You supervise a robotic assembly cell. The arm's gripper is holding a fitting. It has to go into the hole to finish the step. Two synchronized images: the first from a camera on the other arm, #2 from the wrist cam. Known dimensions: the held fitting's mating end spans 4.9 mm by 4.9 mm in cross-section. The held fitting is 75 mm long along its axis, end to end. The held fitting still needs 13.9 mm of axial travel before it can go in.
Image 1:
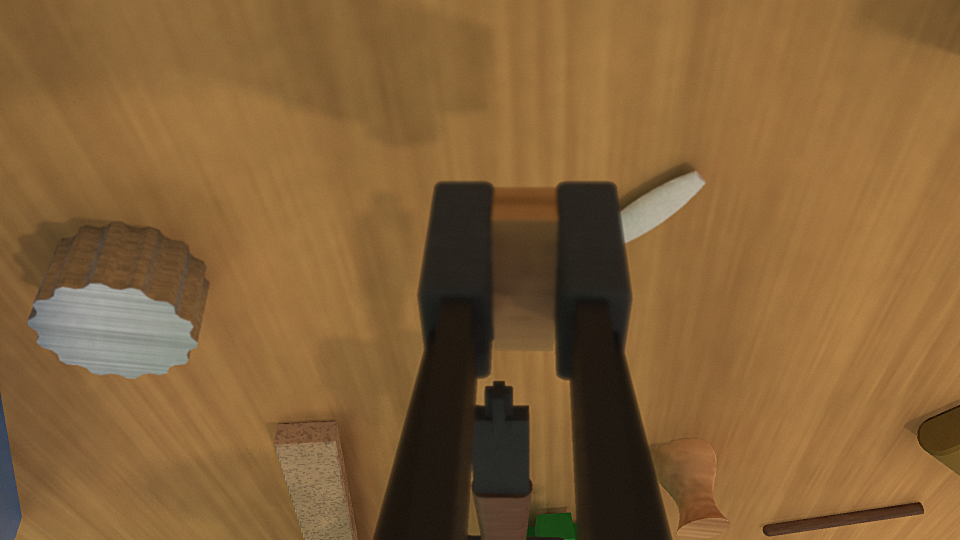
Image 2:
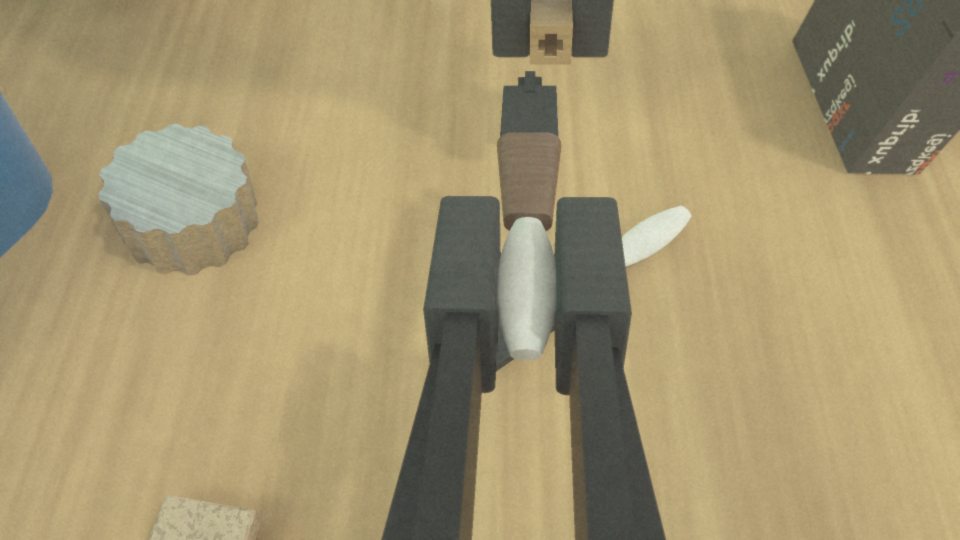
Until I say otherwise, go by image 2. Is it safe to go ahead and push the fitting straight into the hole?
Not yet. Tilt the fitting's tail end 2.4 deg away from the camera, pivoting on its tip. Shift the fitting 4.3 mm right and 0.6 mm towards the camera. Then guide it straight in.
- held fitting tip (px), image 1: [498, 389]
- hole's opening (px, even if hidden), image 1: [523, 331]
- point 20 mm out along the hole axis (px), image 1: [523, 417]
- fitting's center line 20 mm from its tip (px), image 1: [501, 469]
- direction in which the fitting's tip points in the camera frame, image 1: [-0.04, -0.84, -0.54]
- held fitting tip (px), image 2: [529, 80]
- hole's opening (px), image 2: [550, 45]
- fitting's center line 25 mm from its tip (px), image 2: [528, 147]
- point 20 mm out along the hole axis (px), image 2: [550, 94]
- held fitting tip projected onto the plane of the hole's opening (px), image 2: [531, 48]
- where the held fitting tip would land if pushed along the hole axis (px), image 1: [497, 328]

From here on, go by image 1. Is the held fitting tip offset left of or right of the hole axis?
left

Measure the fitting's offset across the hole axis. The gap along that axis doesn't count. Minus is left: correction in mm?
4.2 mm
